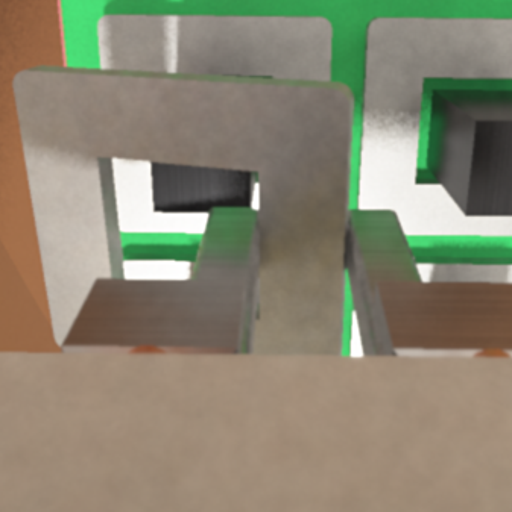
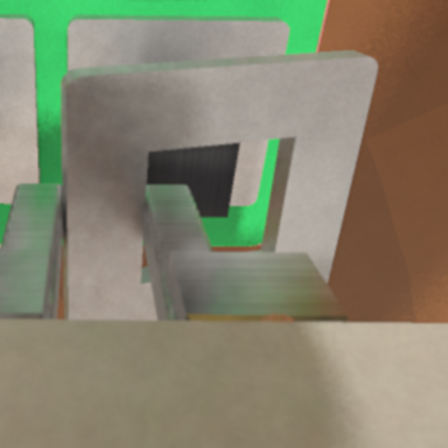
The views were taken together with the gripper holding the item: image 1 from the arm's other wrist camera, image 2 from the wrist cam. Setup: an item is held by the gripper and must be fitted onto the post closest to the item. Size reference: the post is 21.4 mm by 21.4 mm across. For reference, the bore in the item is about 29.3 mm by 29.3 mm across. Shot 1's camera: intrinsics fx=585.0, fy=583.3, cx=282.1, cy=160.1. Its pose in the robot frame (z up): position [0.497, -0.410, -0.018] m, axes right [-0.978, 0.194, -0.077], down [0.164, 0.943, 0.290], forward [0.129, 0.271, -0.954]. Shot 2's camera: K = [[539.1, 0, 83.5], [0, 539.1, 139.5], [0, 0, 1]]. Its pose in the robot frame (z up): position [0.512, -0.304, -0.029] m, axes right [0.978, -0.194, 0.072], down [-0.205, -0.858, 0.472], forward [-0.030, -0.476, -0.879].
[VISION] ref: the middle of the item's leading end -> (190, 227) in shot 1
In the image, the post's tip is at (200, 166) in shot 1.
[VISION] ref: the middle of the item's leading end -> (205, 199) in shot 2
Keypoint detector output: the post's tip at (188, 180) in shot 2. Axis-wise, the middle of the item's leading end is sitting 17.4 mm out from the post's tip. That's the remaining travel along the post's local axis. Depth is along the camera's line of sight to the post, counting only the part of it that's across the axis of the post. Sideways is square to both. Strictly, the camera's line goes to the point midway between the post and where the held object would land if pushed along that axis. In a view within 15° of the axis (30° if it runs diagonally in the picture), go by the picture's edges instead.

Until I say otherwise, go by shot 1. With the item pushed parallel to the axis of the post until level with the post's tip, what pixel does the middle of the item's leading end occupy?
(202, 195)

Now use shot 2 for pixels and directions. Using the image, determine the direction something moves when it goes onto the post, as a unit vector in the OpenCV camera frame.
[0.00, -0.47, 0.88]

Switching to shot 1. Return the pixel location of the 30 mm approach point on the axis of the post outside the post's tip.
(175, 222)

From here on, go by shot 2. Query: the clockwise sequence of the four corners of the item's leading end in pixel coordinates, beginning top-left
(59, 68), (362, 48), (308, 293), (64, 334)

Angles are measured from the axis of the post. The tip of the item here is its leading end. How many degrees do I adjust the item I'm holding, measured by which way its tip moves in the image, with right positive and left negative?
14°

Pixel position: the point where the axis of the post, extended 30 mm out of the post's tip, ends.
(215, 266)

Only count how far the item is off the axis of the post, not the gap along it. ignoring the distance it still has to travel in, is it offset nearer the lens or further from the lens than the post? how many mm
nearer the lens, 6 mm

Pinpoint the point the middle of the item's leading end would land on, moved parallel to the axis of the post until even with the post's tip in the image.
(190, 156)
